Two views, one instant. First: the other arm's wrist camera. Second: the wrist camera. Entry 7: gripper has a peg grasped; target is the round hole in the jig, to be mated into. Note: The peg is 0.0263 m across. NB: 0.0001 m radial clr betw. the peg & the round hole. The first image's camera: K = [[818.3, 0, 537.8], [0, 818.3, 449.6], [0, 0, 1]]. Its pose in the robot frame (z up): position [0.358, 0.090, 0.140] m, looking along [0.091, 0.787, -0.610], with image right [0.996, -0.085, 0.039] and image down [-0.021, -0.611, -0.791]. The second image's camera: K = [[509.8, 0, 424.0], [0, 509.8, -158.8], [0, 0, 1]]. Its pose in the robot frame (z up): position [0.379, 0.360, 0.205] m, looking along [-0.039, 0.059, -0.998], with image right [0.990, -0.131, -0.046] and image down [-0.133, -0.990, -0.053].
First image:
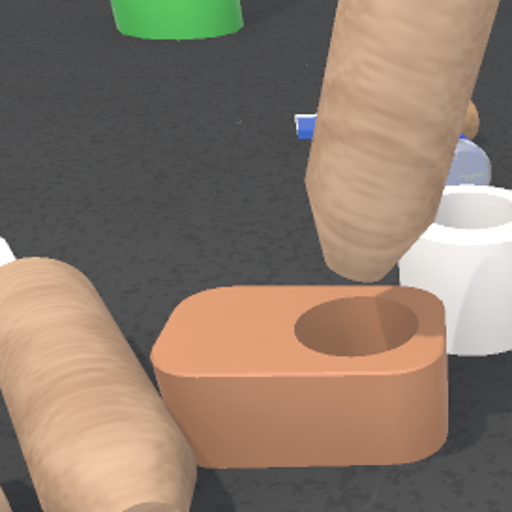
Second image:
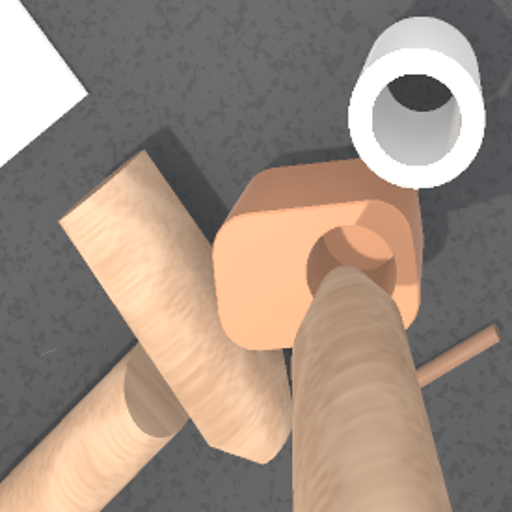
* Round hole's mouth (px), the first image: (357, 324)
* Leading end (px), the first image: (355, 265)
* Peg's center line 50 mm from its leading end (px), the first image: (415, 17)
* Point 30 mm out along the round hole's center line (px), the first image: (342, 187)
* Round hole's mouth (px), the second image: (351, 272)
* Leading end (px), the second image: (342, 290)
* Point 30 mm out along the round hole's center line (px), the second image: (326, 375)
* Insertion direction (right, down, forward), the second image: [0.05, 0.05, 1.00]
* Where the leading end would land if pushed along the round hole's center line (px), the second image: (350, 257)
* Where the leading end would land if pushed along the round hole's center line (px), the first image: (360, 315)
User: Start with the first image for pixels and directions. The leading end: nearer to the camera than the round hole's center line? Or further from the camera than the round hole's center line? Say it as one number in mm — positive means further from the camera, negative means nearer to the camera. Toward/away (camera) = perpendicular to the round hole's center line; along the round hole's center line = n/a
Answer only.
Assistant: 4.1
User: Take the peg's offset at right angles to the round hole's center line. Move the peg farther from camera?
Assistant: No
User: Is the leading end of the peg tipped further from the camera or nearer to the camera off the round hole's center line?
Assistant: Further
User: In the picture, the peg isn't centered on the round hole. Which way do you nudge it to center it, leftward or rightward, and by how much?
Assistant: Leftward, 0.9 mm
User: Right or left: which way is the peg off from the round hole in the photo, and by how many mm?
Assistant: Right, 0.9 mm
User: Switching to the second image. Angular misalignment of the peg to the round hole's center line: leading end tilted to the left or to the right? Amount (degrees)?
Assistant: Left, 17.0°
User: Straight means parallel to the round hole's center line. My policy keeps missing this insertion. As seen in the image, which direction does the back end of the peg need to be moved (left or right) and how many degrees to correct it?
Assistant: Left, 17.0 degrees
